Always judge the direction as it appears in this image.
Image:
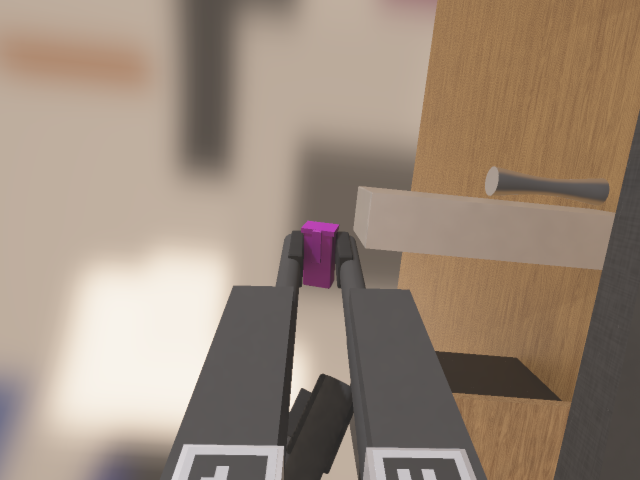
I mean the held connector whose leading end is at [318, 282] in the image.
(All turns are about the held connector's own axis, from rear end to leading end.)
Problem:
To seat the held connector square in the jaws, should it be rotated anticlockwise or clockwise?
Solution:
anticlockwise

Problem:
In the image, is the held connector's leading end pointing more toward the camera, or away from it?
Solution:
away
